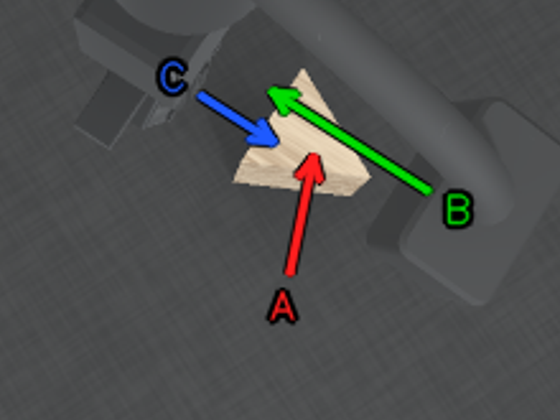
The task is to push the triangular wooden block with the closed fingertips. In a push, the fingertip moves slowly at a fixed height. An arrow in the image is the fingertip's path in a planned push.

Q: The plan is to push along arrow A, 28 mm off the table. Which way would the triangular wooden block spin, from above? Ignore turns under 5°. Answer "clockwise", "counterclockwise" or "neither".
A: counterclockwise
